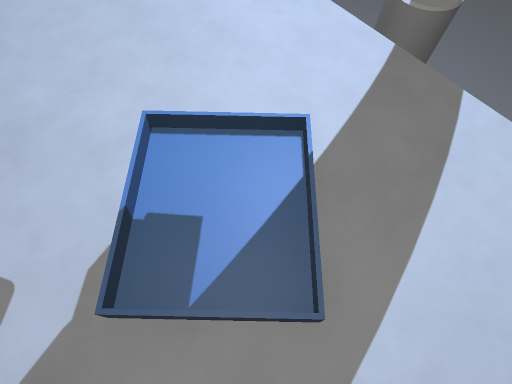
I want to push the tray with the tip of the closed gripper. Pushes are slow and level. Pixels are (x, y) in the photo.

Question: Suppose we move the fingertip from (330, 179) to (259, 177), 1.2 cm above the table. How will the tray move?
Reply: It slides, and turns counterclockwise by about 10° (seen from above).
